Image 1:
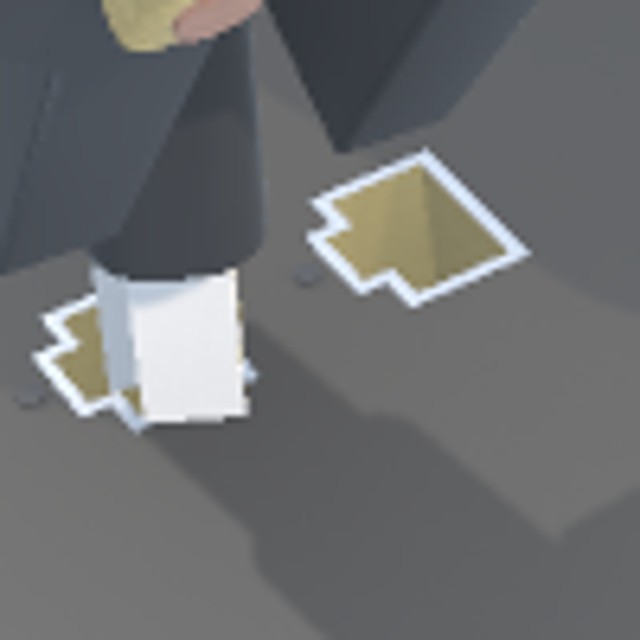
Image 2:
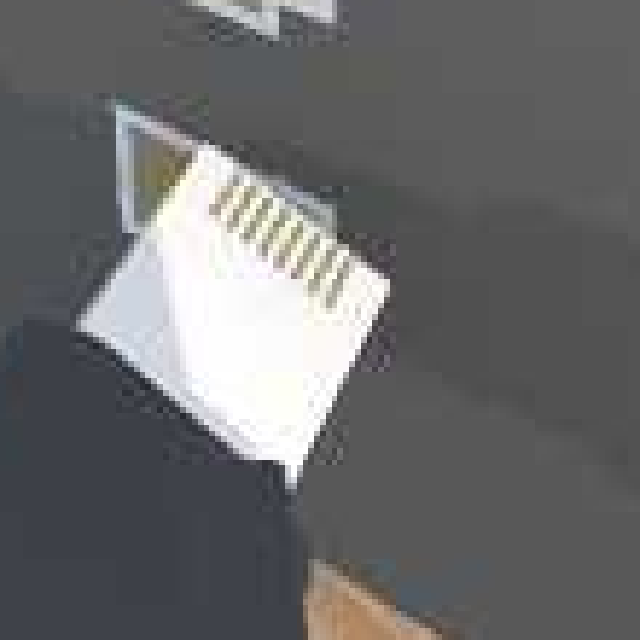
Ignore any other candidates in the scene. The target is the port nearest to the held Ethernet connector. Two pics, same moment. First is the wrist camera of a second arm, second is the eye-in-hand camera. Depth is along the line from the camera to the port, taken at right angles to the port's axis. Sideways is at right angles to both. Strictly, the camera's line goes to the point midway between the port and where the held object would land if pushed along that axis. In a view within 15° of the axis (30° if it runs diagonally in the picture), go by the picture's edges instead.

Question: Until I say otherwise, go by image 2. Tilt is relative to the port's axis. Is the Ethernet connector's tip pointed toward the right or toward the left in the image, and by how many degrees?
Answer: Toward the left, 6°
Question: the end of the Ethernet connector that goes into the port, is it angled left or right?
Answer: left
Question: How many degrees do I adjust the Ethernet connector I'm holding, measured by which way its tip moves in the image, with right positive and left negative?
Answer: 6°
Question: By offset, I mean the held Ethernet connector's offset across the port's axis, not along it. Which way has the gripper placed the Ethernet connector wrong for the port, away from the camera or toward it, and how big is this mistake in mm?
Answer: Toward the camera, 3.2 mm.
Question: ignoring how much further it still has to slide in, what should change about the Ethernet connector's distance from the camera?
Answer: make it farther
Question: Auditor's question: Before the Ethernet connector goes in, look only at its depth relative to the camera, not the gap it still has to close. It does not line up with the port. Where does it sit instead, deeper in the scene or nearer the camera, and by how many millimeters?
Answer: Nearer the camera, 3.2 mm
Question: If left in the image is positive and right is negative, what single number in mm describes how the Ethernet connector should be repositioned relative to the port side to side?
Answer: +3.0 mm
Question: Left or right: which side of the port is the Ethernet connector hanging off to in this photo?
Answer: right
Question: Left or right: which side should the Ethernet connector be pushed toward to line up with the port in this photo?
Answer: left
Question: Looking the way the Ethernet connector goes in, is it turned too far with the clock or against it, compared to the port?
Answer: With it
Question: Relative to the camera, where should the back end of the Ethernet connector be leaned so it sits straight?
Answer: Away from the camera
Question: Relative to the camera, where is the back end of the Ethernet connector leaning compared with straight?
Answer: Toward the camera
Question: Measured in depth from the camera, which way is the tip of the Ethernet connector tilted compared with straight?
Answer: Away from the camera
